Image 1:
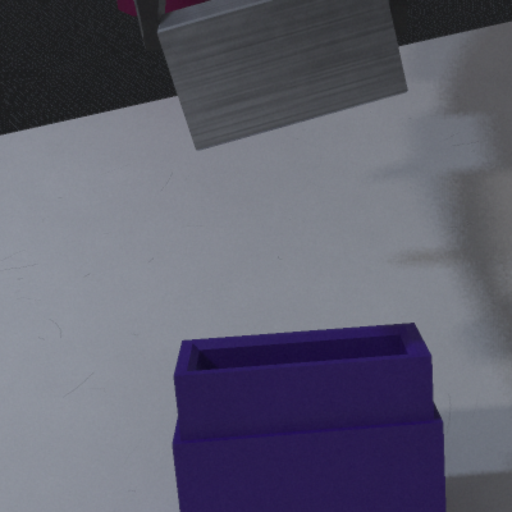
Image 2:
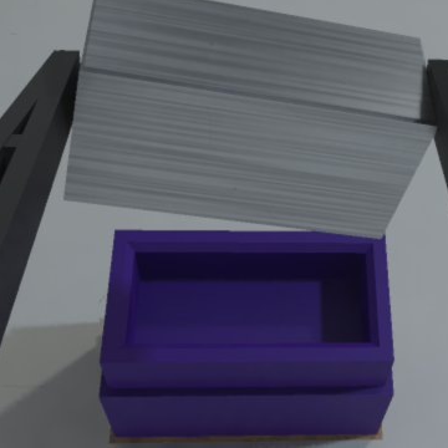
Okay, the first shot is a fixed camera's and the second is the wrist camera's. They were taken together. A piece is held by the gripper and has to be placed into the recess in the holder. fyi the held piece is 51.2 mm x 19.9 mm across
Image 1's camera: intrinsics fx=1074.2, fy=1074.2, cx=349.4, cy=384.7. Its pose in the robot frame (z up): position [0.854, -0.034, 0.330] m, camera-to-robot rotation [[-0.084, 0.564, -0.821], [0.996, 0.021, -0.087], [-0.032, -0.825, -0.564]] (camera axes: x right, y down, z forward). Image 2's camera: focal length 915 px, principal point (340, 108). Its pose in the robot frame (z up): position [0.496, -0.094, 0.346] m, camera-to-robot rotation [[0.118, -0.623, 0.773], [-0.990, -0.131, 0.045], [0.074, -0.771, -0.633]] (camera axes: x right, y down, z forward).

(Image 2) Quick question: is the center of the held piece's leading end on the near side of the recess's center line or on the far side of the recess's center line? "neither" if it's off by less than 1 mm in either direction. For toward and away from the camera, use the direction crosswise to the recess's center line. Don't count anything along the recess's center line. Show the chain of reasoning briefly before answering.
Image 2: leading end at (229, 175), recess at (250, 293)
Image 1: leading end at (299, 111), recess at (301, 347)
Let g be the gap along the axis, d the offset away from image 2's camera, and s the offset to the right in image 2
s ≈ -3.9 mm
In image 2 it looks 19.4 mm out along the axis: 0.4 g + 0.92 d + 0.02 s = 19.4
In image 1 it looks 56.7 mm out along the axis: 0.96 g - 0.29 d - 0.01 s = 56.7
Solving: g = 57.8 mm, d = -4.0 mm
=> near side
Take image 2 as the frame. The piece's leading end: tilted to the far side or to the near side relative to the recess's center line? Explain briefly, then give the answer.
If it were straight, the piece would be seen about 31° from end-on
It's seen about 42° from end-on
Its back end leans 42 - 31 = 11° to the far side, so its leading end points to the near side
=> near side
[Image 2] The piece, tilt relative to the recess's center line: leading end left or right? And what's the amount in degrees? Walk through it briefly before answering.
Leading end at (229, 175)
20 mm back along its center line: (255, 90)
If it were straight, that would be at (227, 106)
The difference has a component of 27.7 px right
At about 6.65 px/mm, that's 27.7 / 6.65 = 4.2 mm
Its back end leans asin(4.2 / 20) = 12° that way, so its leading end points left
=> 12° left
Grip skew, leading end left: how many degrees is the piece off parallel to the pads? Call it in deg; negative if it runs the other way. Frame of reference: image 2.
12
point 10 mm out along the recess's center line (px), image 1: (298, 309)
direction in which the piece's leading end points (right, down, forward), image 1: [0.24, 0.84, 0.49]
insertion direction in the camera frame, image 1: [0.06, 0.95, 0.32]
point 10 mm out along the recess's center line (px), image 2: (250, 274)
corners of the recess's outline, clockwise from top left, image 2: (133, 248), (366, 249), (371, 339), (124, 340)
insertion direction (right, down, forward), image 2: [-0.09, 0.57, 0.82]
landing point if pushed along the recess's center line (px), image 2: (232, 310)
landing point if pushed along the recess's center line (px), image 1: (315, 342)
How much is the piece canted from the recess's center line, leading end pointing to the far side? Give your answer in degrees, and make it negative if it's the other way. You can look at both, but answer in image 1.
11
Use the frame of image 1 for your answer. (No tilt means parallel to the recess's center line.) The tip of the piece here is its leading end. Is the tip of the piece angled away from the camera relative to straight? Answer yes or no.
yes
